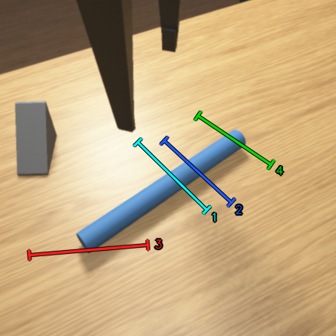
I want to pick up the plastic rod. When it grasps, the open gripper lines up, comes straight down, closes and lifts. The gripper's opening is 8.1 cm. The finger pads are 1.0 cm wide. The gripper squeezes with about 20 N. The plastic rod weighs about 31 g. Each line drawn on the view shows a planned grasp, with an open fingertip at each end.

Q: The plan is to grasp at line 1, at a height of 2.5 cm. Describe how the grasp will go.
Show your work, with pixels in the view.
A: Open fingertips: (137, 142) and (206, 209)
Way in: clear.
Between the pads: nothing. They close 0.8 cm short of it.
Answer: The fingers miss it, and close on air.
